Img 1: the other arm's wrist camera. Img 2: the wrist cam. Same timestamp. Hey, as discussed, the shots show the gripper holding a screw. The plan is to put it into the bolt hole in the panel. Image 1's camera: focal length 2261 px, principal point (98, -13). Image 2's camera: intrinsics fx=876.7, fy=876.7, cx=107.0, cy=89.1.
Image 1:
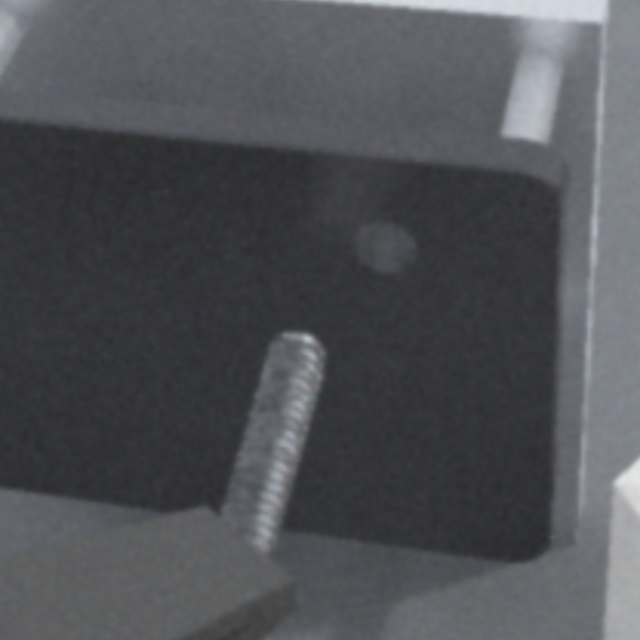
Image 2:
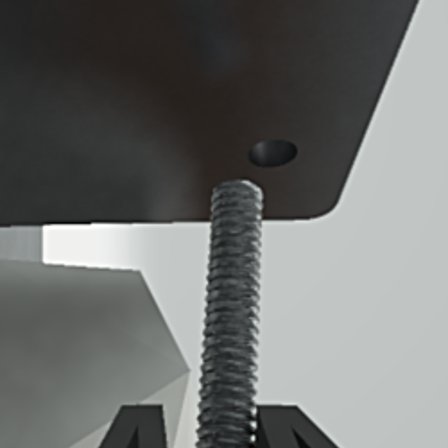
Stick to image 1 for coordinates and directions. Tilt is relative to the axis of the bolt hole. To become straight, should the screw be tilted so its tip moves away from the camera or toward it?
It should be tilted so its tip moves away from the camera.
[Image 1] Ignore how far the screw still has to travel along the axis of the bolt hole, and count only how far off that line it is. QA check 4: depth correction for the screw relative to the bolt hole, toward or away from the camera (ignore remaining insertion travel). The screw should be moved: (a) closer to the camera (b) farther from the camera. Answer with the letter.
a
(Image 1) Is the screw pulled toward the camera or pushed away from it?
pushed
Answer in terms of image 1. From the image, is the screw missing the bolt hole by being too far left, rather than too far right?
Yes
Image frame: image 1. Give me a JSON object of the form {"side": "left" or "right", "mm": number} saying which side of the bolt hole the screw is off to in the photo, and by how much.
{"side": "left", "mm": 5.4}
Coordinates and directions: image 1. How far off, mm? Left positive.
5.4 mm
